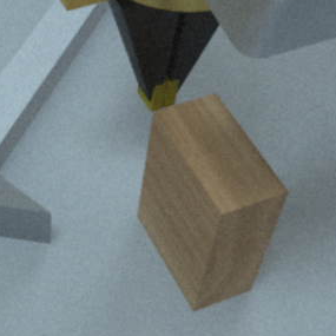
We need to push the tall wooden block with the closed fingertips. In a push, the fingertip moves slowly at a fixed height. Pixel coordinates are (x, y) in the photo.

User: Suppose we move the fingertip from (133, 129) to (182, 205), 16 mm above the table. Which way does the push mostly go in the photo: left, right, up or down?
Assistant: down

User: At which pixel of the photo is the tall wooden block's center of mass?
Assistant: (204, 205)

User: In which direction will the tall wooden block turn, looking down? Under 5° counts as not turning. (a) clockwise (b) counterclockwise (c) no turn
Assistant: c
